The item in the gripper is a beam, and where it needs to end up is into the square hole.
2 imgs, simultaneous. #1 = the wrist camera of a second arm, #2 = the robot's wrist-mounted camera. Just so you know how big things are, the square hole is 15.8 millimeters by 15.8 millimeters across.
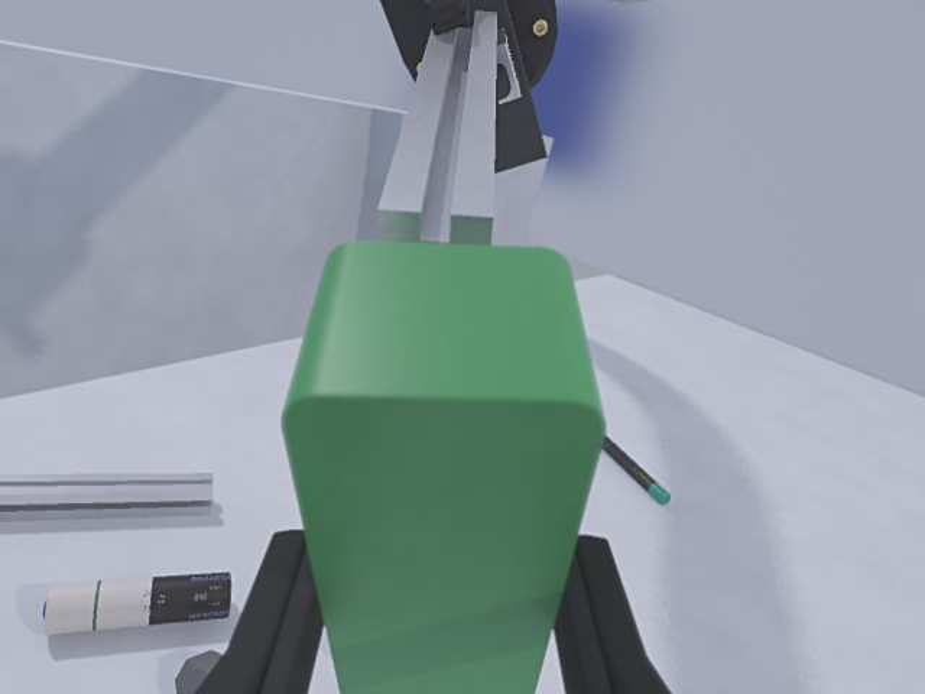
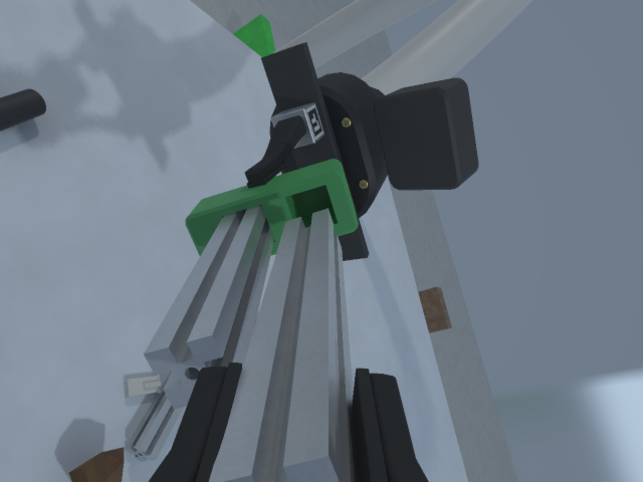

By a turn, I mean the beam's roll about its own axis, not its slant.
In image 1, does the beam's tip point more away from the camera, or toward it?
Toward

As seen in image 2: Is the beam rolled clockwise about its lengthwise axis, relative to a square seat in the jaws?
No

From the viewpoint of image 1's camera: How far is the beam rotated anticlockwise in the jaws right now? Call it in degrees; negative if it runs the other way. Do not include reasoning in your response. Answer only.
-22

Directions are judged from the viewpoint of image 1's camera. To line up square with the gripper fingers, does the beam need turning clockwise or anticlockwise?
Anticlockwise

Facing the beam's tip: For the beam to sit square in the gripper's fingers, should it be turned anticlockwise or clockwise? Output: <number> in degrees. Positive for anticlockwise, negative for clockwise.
+22
